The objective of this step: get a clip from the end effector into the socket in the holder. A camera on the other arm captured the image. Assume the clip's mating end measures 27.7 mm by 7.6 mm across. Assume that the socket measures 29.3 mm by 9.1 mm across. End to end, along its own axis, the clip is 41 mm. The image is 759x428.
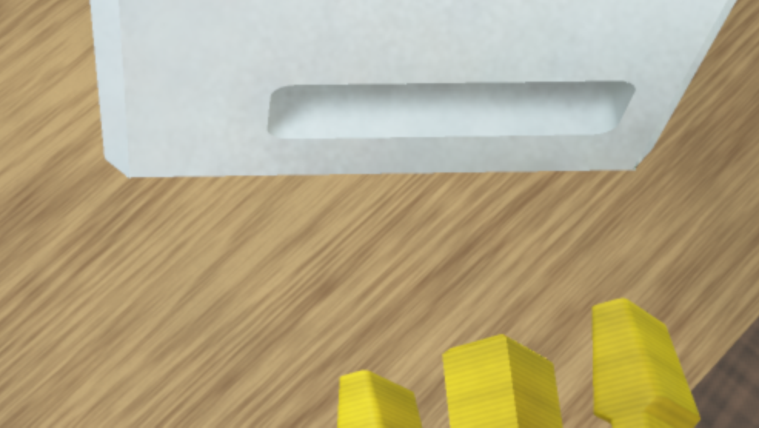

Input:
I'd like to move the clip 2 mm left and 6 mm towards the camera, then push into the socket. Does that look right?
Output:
Not yet. Turn the clip 39° clockwise, as seen from its rear end. Then make that move, and guide it straight in.
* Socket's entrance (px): [448, 110]
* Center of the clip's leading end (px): [497, 352]
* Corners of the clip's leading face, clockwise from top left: [337, 377], [624, 296], [668, 326], [388, 400]
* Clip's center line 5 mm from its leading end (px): [505, 415]

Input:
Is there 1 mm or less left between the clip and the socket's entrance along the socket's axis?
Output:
No
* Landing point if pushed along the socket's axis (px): [470, 139]
